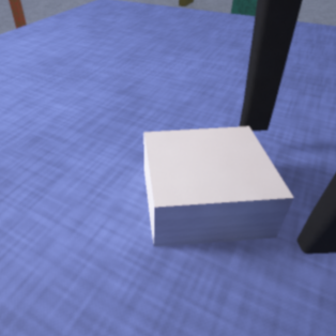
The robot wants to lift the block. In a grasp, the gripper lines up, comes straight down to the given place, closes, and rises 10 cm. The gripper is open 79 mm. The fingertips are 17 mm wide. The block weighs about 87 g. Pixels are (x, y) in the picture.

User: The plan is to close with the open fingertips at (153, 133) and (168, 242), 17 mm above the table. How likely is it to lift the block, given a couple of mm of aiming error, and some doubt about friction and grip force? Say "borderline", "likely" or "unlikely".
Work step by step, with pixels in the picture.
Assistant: Way in: clear.
The fingers overlap it by 12 mm from their tips.
Width at the pads: 54 mm
Once gripped, the pads press on it head-on.
Weight: about 87 g
Center of mass: (205, 181), 26 mm horizontally from the middle of where it's gripped
The pads can hold that.
Answer: likely
